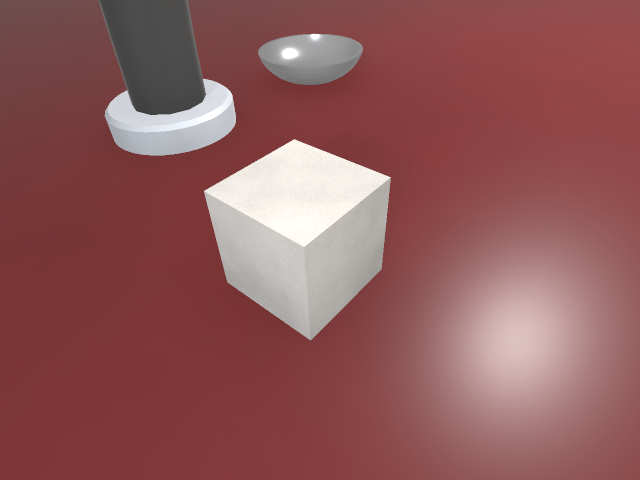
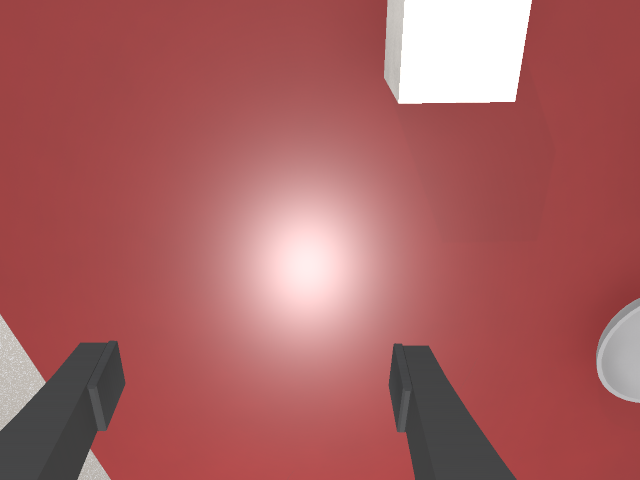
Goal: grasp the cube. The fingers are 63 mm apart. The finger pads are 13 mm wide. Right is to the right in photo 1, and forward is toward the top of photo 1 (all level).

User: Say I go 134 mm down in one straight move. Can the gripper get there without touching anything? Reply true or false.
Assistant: true
